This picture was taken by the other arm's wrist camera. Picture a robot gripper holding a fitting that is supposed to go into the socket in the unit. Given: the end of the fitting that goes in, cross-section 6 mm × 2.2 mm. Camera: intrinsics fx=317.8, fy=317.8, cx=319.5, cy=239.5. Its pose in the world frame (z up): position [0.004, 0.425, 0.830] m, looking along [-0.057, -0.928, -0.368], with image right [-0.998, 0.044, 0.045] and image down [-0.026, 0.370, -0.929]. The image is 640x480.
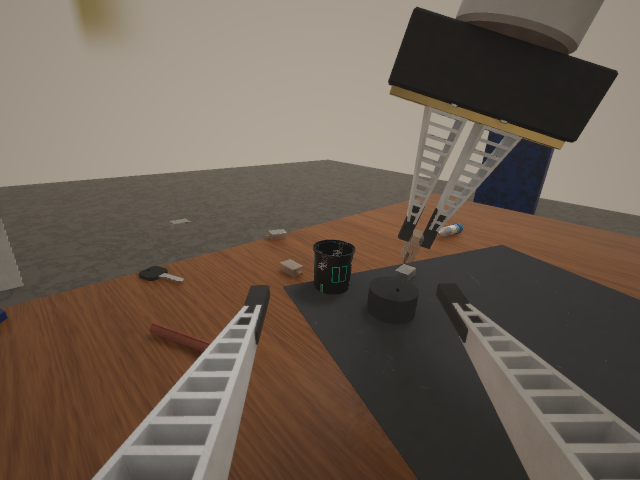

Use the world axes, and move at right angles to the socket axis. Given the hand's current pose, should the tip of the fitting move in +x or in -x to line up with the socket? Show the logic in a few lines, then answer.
Move right ≈ -1.4 mm, along [-0.94, 0.34, 0.00]
Move away from the camera ≈ -0.8 mm, along [-0.34, -0.94, 0.00]
x: -1.4 × -0.94 + -0.8 × -0.34 = 1.6 mm
So: +x
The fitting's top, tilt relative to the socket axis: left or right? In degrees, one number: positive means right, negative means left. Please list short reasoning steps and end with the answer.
Tip at (404, 261)
20 mm back along its center line: (413, 242)
If it were straight, that would be at (407, 240)
The difference has a component of 6.5 px right
At about 1.25 px/mm, that's 6.5 / 1.25 = 5.2 mm
Its top leans asin(5.2 / 20) = 15° that way, so its tip points left
So: 15
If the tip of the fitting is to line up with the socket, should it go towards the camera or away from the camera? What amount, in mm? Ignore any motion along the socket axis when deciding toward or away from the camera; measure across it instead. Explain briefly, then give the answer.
Tip at (404, 261), socket at (397, 290)
Gap along the axis ≈ 27.7 mm
Pushed straight in, it lands at (399, 290)
Its miss has a component of 0.4 px away from the camera
Scale that way ≈ 0.55 px/mm
Offset = 0.4 / 0.55 = 0.7 mm
So: Towards, 0.7 mm
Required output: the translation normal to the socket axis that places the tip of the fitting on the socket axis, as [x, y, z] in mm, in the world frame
[1.6, 0.2, 0.0]
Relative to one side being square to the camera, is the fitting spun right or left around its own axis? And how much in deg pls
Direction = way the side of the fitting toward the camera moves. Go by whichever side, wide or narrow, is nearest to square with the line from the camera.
Can't tell exactly from this view: somewhere between 25 degrees left and 39 degrees right. I'd look again from closer, or from another side.
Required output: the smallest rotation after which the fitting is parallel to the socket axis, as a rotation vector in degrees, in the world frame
[7, 13, 0]
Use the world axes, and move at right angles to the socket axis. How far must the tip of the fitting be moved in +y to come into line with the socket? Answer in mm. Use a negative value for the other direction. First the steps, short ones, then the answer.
Move right ≈ -1.4 mm, along [-0.94, 0.34, 0.00]
Move away from the camera ≈ -0.8 mm, along [-0.34, -0.94, 0.00]
y: -1.4 × 0.34 + -0.8 × -0.94 = 0.3 mm
So: 0.3
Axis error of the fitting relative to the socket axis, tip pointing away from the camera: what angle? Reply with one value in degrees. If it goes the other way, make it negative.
2
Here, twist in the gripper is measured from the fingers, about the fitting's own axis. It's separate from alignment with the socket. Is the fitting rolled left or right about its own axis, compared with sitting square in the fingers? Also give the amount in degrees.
Hard to tell from this view: probably between 14 degrees left and 50 degrees right. I'd look again from closer, or from another side.
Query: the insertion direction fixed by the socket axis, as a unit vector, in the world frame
[0.00, 0.00, -1.00]
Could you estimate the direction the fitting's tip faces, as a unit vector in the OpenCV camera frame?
[-0.28, 0.84, 0.46]
